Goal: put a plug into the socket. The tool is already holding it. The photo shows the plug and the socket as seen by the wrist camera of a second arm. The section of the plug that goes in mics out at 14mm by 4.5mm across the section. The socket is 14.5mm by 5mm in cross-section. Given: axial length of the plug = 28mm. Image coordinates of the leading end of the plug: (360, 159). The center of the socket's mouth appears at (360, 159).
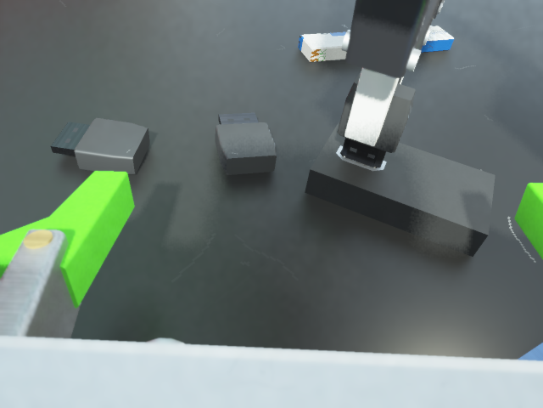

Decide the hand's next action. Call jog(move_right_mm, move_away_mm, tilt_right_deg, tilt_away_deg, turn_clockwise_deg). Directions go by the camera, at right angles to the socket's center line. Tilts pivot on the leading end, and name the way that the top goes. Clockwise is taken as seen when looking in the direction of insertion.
jog(-0.2, 0.0, 0, 0, 0)
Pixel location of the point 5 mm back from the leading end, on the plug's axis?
(364, 147)
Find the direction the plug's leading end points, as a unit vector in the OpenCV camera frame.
[-0.10, 0.69, 0.72]
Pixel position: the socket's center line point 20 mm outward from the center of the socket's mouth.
(376, 109)
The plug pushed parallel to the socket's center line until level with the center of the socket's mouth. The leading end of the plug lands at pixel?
(360, 159)
